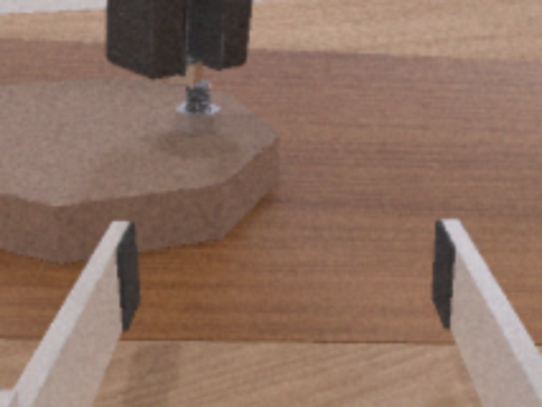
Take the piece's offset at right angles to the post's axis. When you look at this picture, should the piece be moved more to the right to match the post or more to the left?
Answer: right
